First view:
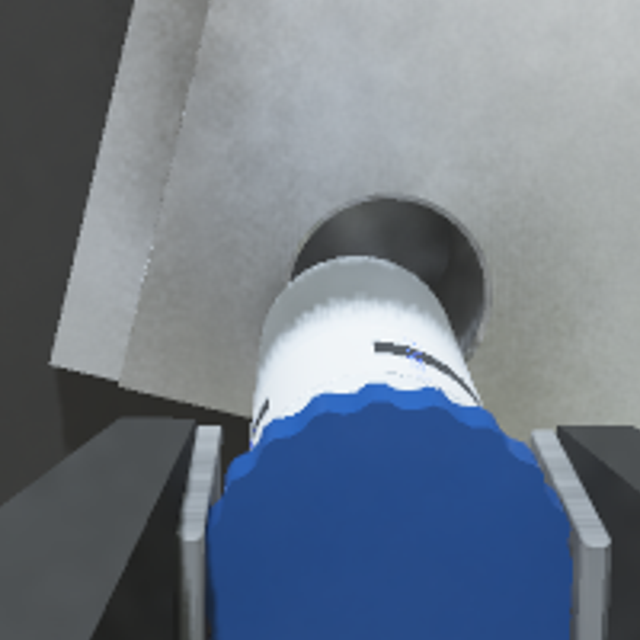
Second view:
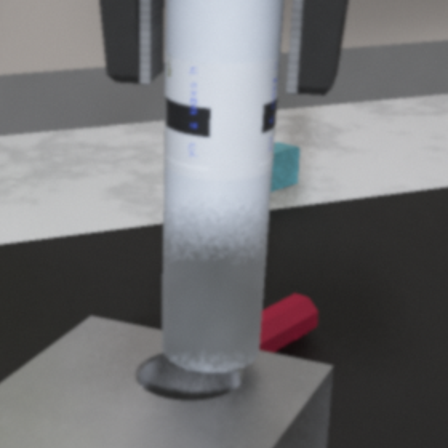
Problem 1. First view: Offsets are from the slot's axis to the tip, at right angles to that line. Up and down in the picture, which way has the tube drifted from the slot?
Down
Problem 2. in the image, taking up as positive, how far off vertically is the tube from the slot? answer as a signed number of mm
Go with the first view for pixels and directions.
-5 mm
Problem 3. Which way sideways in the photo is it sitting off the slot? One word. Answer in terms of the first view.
left
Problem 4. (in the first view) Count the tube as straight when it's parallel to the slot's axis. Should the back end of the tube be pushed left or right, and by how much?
Right, 2°
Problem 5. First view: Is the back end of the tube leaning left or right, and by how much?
Left, 2°
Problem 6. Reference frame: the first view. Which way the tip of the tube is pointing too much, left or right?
It points too much to the right.
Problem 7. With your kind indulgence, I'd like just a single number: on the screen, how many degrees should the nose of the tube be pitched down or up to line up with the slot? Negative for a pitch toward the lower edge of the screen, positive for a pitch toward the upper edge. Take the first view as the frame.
+2°
